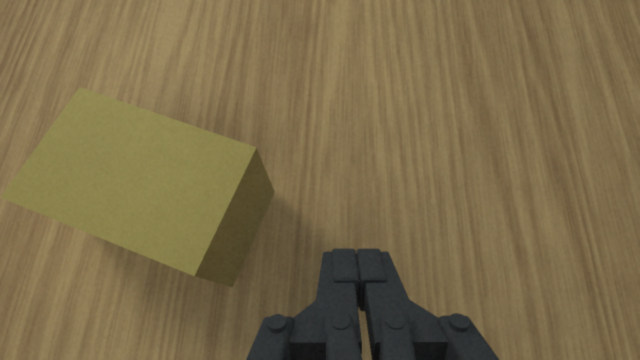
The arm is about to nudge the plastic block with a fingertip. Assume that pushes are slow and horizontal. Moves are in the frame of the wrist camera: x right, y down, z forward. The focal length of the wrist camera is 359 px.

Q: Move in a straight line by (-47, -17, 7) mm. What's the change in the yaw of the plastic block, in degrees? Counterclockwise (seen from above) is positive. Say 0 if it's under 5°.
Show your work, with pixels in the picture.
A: The push goes from (355, 263) to (217, 211).
In the picture, it goes mostly left.
The center of mass is at (161, 194). Projected to the push's height, it's at (151, 186).
The push's line passes through the center of mass.
Pushing left, through the center of mass, slides it with almost no turn.
Answer: 0
